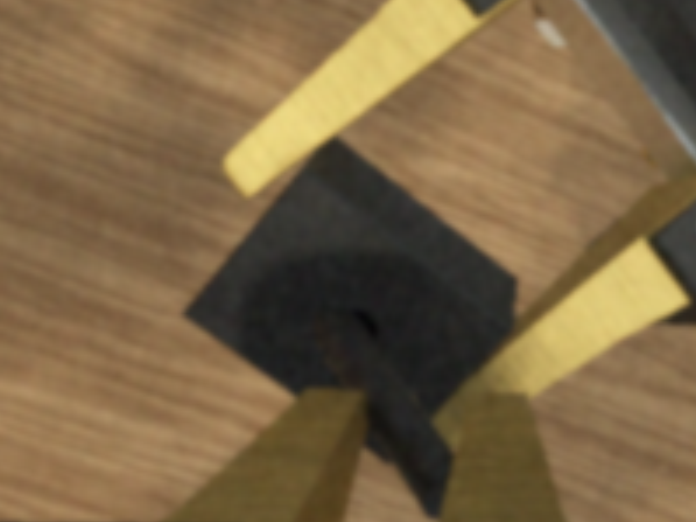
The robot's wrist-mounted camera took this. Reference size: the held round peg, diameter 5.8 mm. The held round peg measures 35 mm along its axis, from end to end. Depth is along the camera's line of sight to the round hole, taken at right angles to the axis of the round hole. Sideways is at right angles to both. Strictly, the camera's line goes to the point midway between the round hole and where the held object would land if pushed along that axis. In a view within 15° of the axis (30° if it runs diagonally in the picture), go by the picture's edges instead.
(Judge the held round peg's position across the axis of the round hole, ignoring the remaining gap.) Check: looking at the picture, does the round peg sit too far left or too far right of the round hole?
Too far left

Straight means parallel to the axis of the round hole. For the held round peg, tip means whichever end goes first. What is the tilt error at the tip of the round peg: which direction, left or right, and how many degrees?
Left, 33°

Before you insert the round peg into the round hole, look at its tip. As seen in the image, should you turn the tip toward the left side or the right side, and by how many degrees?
The right side, 33 degrees

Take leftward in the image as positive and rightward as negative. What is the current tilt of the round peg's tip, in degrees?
33°

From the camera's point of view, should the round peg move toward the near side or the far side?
Toward the far side.
